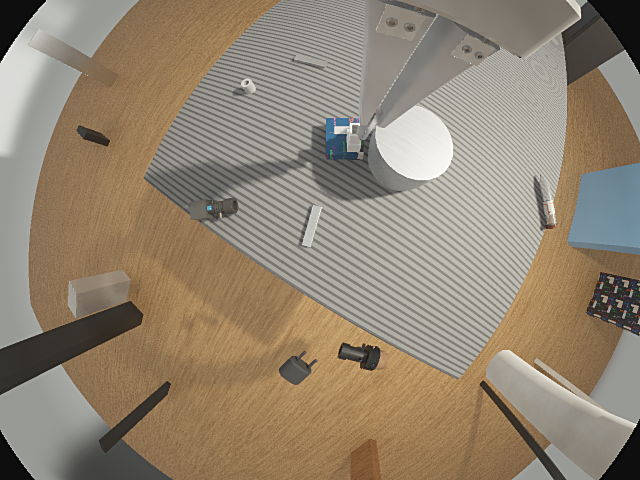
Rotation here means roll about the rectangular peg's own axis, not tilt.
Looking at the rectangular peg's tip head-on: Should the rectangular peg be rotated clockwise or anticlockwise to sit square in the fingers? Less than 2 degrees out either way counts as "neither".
Anticlockwise
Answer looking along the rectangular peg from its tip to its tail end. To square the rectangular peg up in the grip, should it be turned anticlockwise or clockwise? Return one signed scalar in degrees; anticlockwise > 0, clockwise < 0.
18.0
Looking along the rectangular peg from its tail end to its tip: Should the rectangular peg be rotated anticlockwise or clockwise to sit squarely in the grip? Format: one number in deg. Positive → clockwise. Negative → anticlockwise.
18.0
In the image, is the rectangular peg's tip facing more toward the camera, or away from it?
Away
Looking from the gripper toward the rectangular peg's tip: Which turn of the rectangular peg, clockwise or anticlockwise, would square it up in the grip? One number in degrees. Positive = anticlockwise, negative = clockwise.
-18.0
